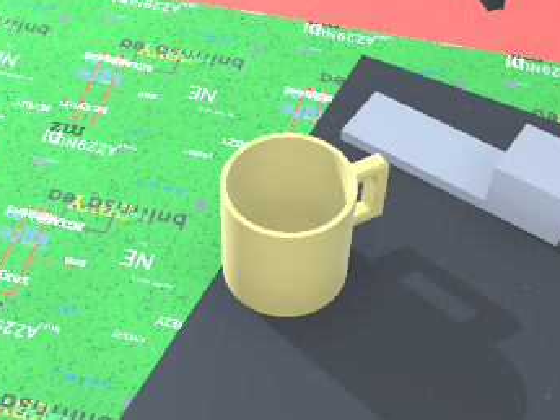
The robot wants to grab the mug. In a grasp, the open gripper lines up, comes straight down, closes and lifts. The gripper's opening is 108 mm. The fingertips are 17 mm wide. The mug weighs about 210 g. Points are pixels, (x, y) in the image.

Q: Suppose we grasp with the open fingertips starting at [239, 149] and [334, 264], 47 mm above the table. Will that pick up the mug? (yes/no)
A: yes
